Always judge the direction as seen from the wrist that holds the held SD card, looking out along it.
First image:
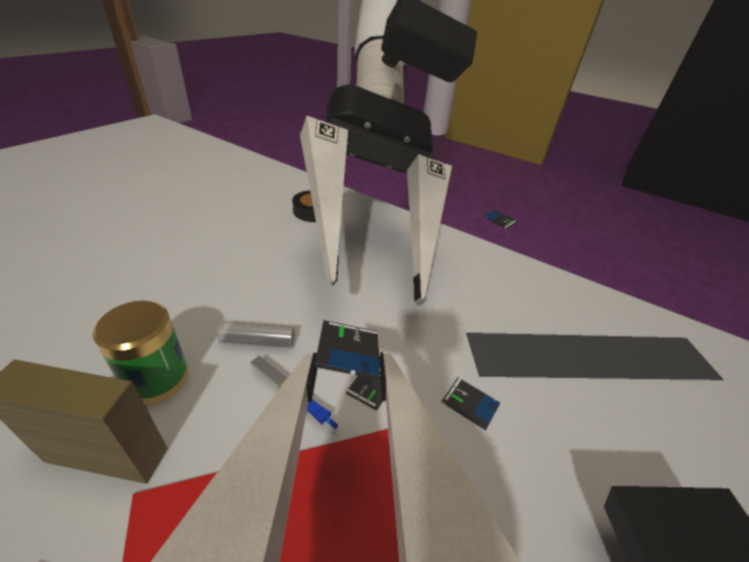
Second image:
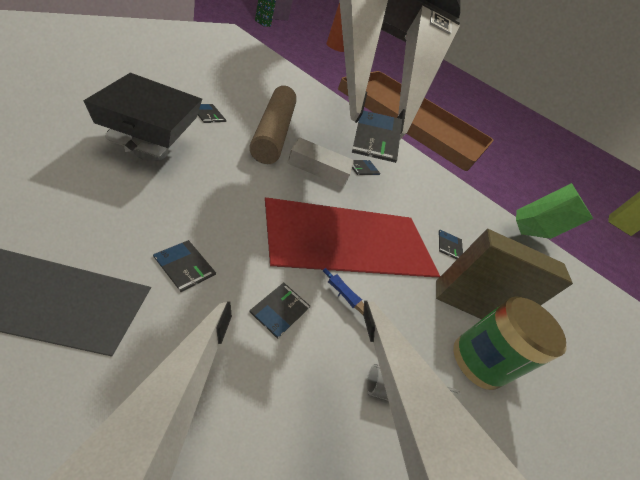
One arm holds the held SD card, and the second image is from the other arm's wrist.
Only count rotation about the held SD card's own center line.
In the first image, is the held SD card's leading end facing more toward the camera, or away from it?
away
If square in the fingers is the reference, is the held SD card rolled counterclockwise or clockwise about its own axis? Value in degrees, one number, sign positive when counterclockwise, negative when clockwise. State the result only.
-14
